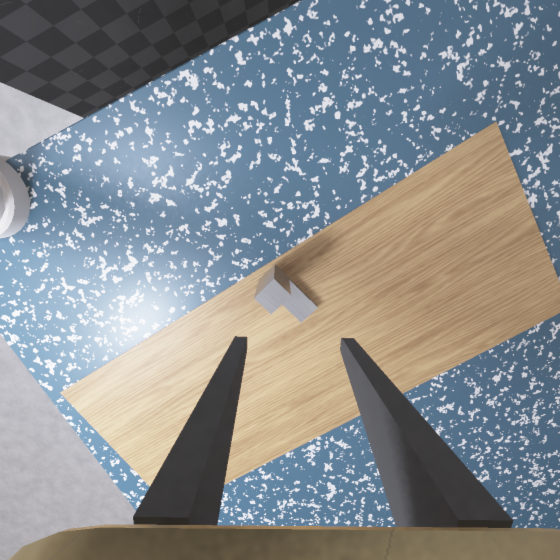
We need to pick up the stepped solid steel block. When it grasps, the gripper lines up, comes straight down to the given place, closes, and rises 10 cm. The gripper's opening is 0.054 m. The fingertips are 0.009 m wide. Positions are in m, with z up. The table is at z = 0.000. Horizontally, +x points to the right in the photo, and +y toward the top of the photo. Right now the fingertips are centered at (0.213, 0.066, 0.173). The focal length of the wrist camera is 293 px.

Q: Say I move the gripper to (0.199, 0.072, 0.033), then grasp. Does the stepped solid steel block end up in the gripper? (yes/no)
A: no

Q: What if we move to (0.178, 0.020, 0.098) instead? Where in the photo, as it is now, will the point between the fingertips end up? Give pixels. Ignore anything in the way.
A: (247, 351)

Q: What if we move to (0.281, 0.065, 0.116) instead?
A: (378, 309)

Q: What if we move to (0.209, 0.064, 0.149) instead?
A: (286, 328)

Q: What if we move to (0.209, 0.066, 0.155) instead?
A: (286, 329)
